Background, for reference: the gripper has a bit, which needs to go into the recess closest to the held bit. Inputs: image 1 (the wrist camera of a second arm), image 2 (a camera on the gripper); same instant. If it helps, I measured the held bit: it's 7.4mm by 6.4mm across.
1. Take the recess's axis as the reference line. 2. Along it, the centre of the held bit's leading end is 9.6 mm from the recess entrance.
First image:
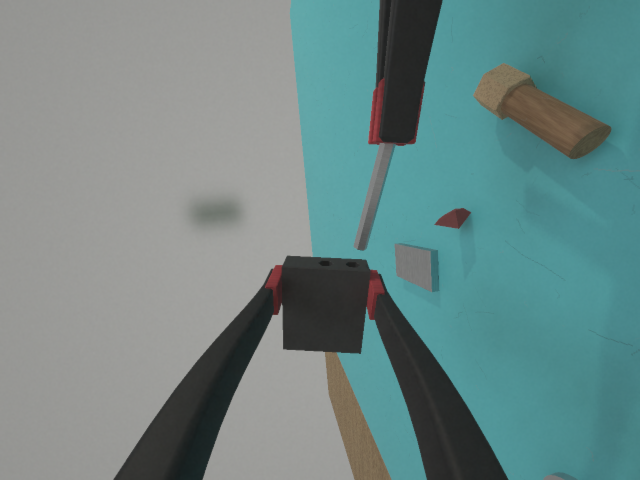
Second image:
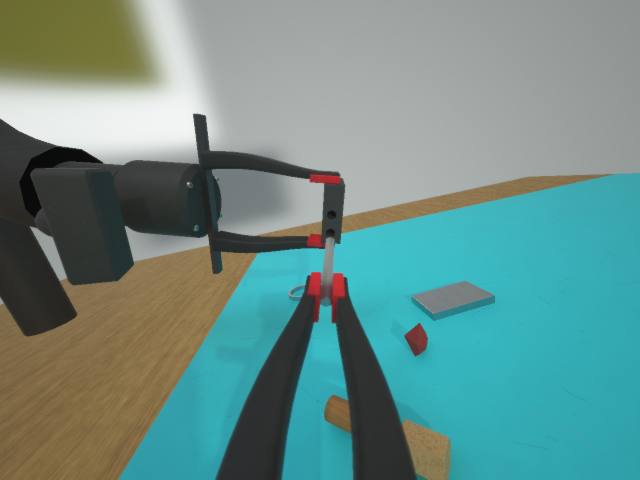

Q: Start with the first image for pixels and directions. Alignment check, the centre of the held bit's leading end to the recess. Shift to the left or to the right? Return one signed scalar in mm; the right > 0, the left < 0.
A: -2.9
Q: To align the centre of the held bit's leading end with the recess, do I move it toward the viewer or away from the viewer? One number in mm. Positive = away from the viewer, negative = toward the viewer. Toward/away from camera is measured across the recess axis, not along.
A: -0.5
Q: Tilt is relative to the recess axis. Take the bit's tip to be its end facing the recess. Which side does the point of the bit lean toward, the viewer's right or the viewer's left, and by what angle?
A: The viewer's left, 8.8°
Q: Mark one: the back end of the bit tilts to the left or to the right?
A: right
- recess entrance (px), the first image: (352, 264)
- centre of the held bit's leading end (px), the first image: (359, 248)
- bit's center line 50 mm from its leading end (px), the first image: (385, 150)
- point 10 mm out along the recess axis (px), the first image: (354, 247)
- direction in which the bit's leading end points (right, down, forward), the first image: [-0.19, 0.92, 0.35]
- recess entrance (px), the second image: (330, 233)
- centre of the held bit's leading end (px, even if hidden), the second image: (330, 240)
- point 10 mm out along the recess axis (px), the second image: (330, 237)
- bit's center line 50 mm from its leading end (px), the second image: (327, 280)
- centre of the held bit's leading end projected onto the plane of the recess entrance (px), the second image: (330, 236)
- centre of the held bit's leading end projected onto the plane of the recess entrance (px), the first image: (358, 264)
